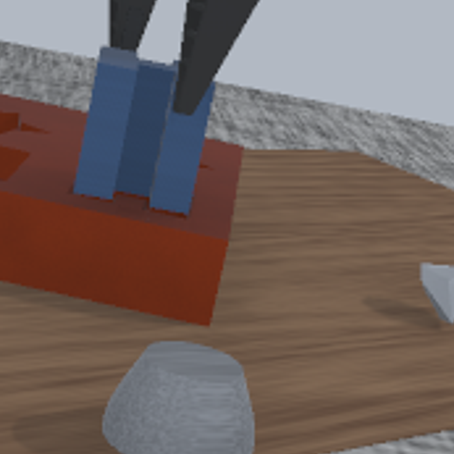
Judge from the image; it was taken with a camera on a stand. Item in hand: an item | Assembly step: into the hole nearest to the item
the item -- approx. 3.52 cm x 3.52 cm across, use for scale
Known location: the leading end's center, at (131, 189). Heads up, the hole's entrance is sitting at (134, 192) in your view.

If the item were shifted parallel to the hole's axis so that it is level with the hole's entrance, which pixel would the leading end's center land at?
(129, 196)
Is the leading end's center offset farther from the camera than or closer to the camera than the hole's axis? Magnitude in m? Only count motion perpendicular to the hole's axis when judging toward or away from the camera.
Unclear from this view: probably between 0.0090 m closer and 0.0050 m farther. I'd look again from closer, or from another side.
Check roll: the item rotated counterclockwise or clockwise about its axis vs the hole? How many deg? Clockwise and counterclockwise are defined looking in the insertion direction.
6° counterclockwise
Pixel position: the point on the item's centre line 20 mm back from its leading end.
(143, 127)
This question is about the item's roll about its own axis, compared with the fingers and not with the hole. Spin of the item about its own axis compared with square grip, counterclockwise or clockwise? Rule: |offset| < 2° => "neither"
Clockwise
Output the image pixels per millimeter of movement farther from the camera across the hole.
0.8
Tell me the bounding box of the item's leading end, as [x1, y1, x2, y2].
[73, 167, 188, 211]
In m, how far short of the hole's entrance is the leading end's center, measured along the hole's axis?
0.0025 m
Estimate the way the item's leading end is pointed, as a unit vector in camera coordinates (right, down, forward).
[-0.19, 0.95, 0.24]
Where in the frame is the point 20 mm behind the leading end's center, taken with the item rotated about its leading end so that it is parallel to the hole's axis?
(143, 127)
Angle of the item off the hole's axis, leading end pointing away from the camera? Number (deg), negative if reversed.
0
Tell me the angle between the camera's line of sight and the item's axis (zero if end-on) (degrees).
76
